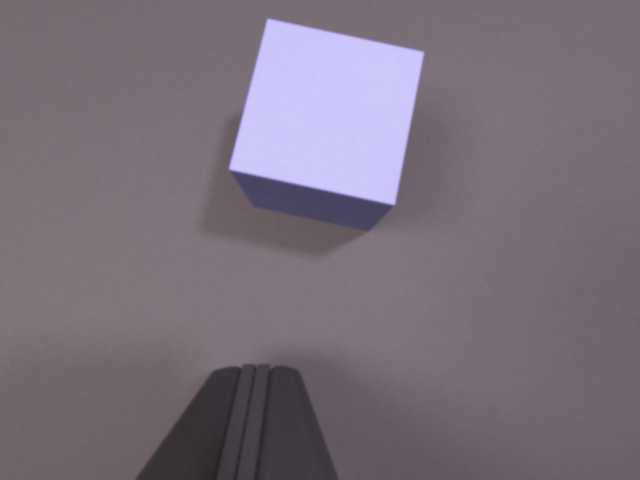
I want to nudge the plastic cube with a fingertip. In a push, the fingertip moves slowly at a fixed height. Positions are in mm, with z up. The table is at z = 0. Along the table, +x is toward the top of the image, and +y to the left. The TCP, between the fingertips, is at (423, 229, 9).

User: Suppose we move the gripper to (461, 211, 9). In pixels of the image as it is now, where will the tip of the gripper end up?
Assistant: (355, 187)

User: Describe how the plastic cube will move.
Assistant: It slides, and turns counterclockwise by about 25° (seen from above).
